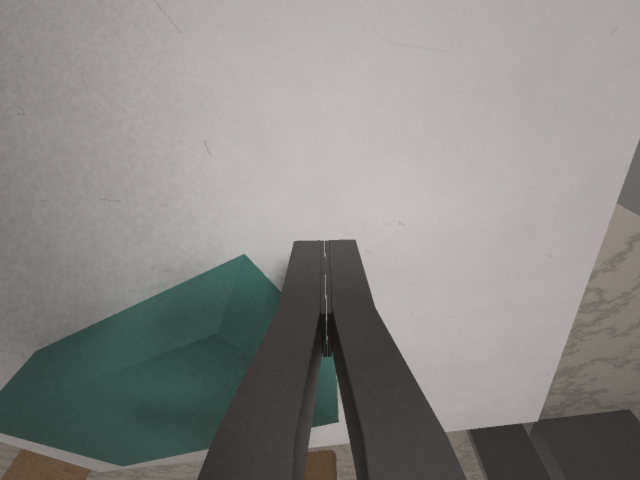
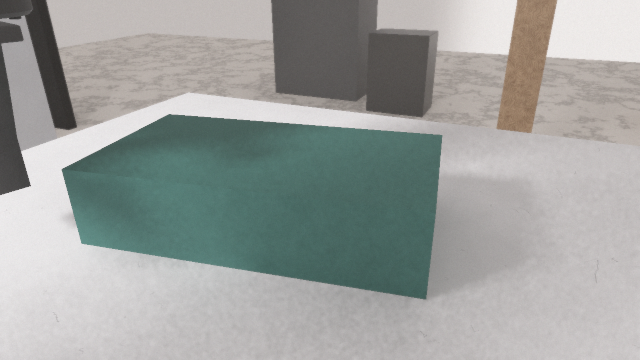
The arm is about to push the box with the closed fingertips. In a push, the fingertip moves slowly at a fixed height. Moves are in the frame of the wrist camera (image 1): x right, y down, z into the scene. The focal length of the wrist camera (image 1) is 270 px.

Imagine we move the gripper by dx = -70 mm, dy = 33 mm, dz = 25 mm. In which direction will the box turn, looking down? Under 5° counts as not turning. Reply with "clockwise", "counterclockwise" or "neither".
counterclockwise
